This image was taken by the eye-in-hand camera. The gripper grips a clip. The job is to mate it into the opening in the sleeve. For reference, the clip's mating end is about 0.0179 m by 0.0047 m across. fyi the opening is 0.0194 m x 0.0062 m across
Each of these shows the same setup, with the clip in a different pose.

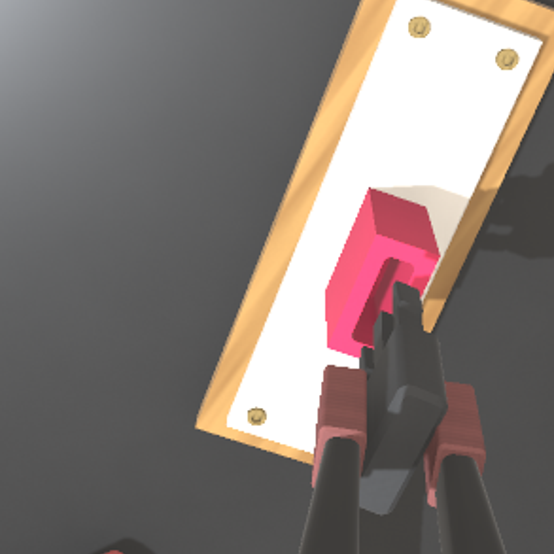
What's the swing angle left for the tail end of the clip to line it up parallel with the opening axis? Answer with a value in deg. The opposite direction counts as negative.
-3
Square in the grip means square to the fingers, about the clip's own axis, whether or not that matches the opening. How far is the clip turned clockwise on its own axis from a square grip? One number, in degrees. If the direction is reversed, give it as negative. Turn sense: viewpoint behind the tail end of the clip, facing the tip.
+16
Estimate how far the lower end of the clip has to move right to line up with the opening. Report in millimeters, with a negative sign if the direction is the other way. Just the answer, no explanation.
-0.7
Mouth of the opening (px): [382, 302]
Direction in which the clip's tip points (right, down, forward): [0.08, -0.30, 0.95]

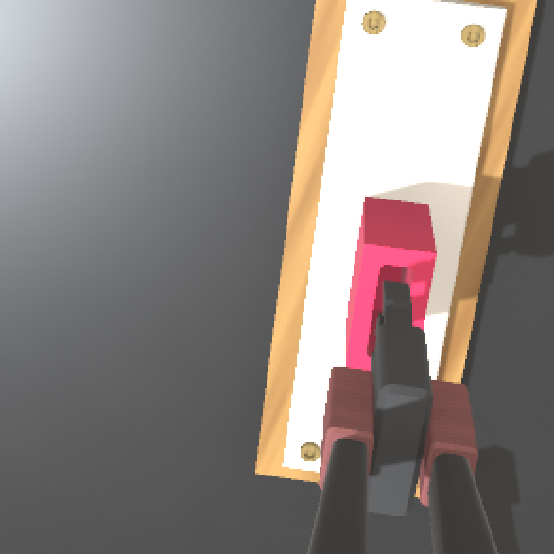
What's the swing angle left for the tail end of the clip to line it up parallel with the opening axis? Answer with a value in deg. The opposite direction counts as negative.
0
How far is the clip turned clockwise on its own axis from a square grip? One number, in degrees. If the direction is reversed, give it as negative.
0
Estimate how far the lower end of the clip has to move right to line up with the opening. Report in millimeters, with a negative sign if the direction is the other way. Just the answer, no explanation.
0.0
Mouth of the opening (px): [389, 313]
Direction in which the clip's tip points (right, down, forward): [0.08, -0.30, 0.95]

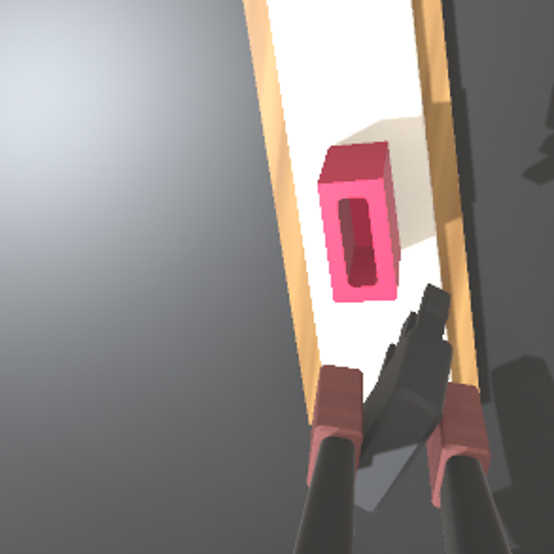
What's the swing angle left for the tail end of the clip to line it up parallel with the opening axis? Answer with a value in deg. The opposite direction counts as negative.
-6
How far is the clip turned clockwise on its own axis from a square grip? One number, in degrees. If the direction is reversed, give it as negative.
+19
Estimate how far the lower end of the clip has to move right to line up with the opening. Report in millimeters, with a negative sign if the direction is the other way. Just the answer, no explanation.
-12.9
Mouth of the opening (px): [357, 242]
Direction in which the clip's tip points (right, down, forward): [0.25, -0.31, 0.92]

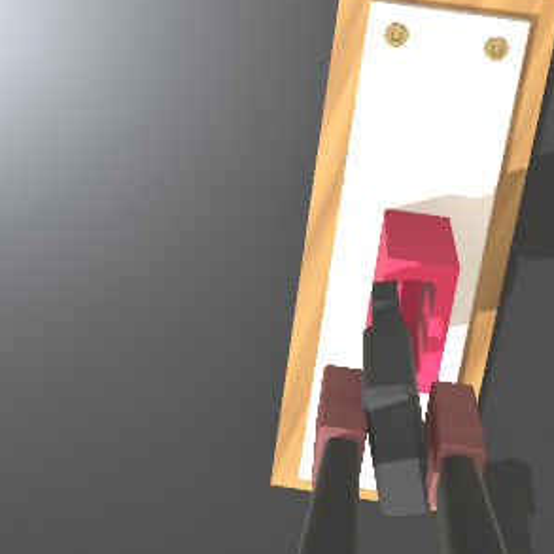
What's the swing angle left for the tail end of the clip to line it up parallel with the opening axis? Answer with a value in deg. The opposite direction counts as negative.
0
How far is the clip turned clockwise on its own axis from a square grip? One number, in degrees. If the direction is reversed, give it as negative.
-16
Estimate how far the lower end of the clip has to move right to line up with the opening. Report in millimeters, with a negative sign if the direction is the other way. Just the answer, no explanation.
+3.8
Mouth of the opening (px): [411, 328]
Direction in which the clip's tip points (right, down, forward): [0.07, -0.31, 0.95]

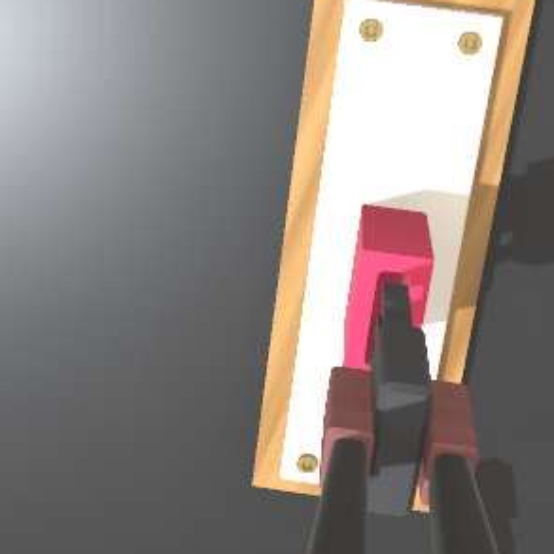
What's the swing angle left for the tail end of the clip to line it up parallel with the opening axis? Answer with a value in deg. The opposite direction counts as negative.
0
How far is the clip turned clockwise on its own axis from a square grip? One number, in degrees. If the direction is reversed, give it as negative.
0
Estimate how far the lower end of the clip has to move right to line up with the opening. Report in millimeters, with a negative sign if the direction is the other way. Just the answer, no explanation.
-0.3
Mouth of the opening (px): [387, 320]
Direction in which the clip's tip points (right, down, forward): [0.07, -0.29, 0.96]

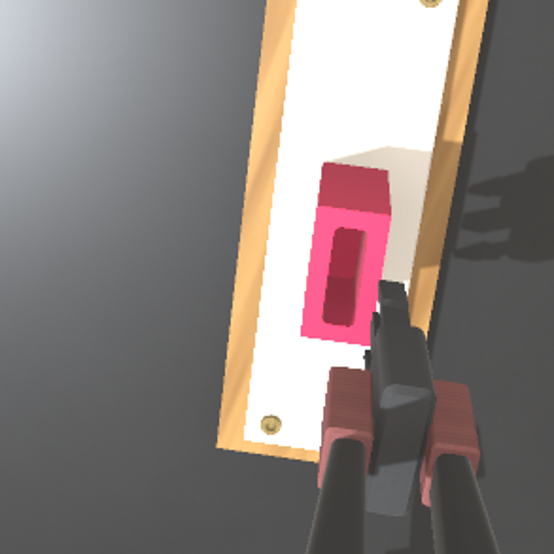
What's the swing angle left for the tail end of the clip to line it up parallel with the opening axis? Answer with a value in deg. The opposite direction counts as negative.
+2
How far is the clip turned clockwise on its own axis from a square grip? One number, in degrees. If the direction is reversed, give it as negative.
+2
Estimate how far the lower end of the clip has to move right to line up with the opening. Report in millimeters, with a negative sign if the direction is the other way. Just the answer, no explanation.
-6.9
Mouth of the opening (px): [344, 277]
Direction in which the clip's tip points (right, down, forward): [0.04, -0.31, 0.95]
